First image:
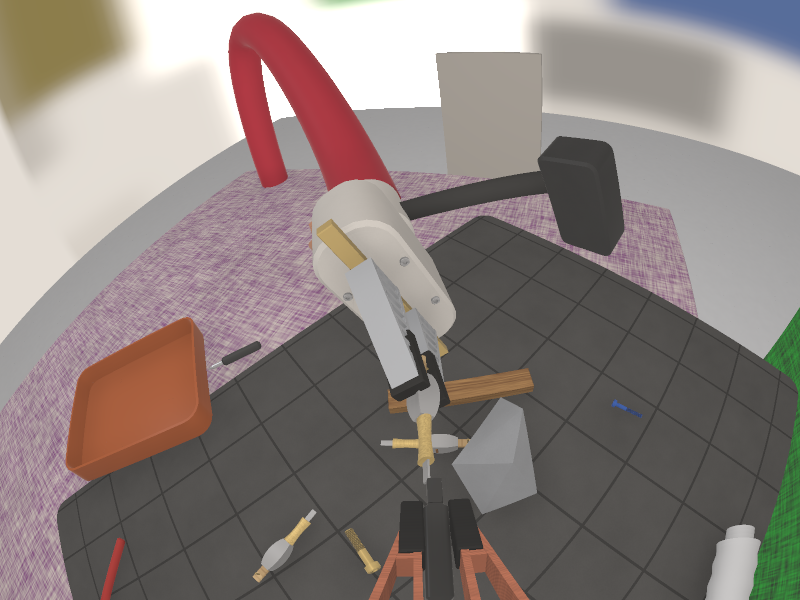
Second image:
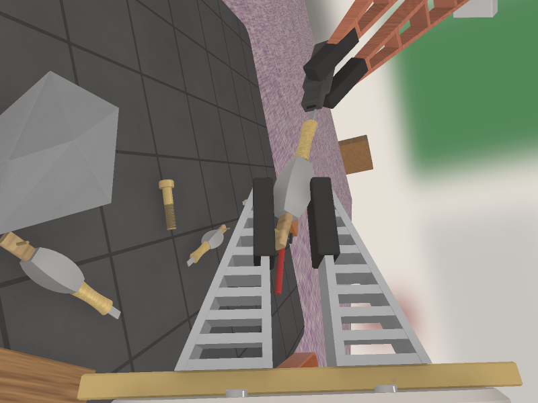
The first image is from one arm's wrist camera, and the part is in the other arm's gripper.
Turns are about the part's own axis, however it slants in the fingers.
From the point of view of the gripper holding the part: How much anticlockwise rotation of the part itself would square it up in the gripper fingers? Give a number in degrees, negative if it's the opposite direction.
32
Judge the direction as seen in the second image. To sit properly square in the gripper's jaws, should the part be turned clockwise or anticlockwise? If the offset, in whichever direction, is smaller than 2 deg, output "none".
anticlockwise
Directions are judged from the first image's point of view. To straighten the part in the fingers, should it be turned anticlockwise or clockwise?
clockwise
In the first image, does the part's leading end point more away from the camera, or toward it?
toward
